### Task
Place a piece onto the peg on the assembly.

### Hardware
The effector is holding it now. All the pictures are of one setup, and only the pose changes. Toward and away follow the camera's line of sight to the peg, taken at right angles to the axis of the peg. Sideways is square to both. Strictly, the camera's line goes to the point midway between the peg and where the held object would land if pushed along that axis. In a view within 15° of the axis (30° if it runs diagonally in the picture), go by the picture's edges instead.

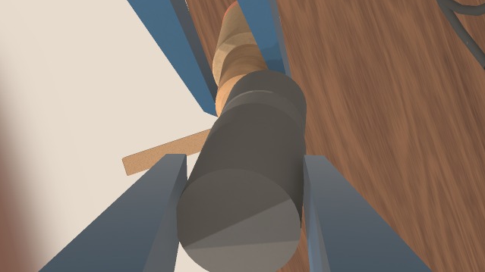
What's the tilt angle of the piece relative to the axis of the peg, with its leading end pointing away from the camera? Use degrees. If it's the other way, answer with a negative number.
0
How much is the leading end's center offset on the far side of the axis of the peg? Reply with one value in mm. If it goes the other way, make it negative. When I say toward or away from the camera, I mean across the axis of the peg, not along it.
-0.9
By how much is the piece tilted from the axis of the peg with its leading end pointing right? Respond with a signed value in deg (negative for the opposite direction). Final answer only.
6
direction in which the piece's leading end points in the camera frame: [0.12, -0.30, 0.95]

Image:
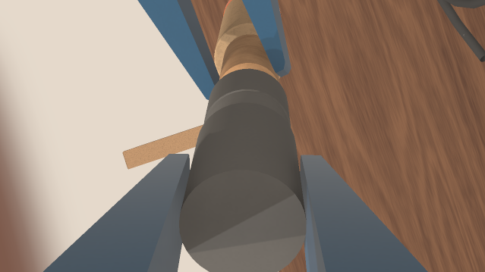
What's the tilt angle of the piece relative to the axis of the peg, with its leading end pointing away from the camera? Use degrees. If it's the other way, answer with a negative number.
0
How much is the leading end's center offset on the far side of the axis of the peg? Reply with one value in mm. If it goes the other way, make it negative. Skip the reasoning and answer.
0.0
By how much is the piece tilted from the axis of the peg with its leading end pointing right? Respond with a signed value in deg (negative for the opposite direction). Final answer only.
0
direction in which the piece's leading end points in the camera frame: [0.02, -0.31, 0.95]

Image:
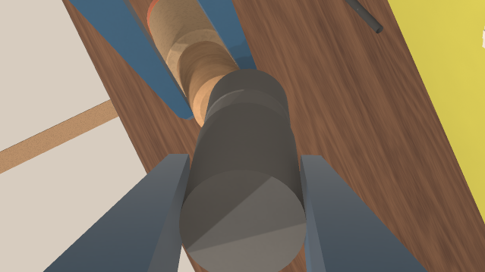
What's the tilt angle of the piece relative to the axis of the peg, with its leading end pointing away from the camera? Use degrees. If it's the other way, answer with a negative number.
9
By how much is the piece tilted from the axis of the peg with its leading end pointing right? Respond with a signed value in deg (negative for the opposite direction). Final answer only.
13
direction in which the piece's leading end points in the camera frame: [0.02, -0.31, 0.95]
